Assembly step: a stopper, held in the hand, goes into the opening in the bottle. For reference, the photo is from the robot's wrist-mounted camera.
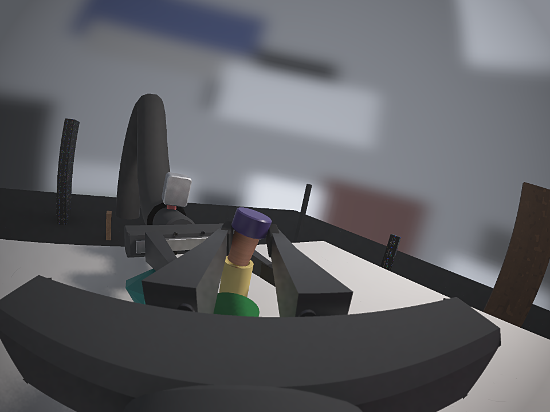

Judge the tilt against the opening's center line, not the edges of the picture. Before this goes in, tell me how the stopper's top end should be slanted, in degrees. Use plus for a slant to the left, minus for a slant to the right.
+9°
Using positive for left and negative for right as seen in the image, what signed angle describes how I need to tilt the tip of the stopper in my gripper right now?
-9°
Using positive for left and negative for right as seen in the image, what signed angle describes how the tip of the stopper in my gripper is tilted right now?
9°
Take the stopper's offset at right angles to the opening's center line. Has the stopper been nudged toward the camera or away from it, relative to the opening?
Toward it
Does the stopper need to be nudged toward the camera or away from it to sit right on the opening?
Away from it
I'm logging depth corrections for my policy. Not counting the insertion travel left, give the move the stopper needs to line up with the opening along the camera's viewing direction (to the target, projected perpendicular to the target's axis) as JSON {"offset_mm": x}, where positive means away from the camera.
{"offset_mm": 15.0}
